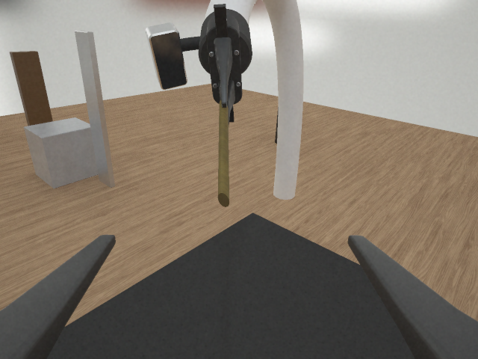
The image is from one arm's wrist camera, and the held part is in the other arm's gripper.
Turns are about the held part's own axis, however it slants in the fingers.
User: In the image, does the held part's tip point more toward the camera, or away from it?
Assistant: Toward
